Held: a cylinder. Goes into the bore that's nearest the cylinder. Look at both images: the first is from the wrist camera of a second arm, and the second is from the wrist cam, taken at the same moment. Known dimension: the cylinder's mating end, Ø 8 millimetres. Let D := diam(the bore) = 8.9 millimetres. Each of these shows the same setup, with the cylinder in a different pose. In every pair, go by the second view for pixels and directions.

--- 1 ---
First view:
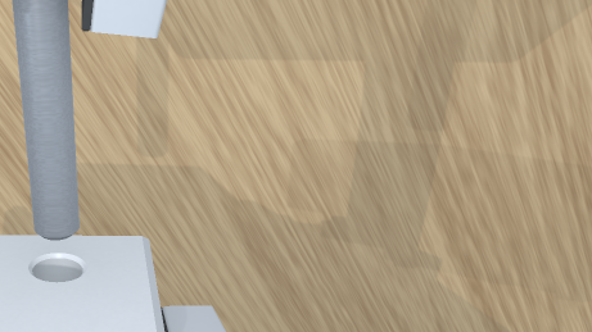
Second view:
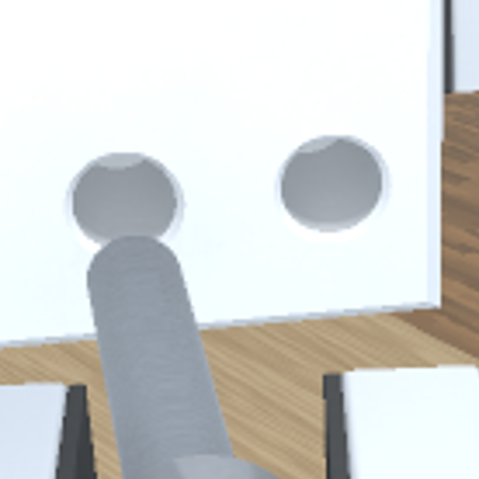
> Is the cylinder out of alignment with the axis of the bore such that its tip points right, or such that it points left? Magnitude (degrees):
3 deg left
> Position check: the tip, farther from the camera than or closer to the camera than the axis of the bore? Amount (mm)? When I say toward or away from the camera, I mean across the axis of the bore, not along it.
4 mm farther
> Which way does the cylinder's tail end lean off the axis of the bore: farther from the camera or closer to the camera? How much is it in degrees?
1 deg closer
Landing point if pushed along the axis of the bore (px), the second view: [130, 247]

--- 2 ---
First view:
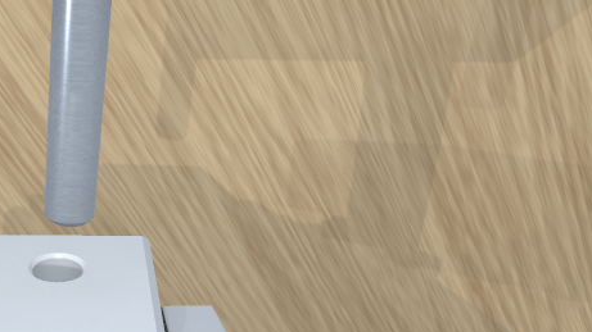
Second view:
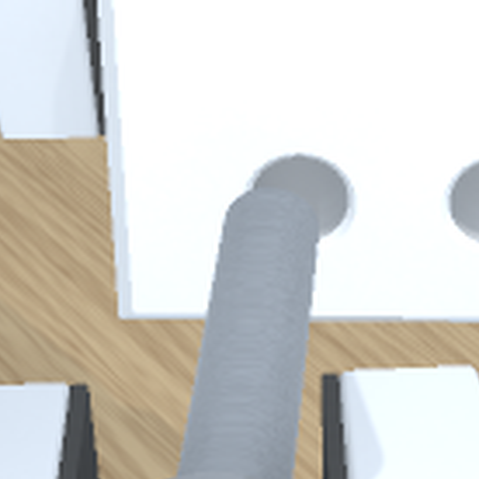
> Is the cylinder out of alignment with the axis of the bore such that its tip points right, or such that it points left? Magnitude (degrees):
3 deg right
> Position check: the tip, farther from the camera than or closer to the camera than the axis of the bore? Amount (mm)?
5 mm closer
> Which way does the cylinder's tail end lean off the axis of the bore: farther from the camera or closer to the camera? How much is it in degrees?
3 deg farther
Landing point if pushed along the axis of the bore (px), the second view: [275, 154]
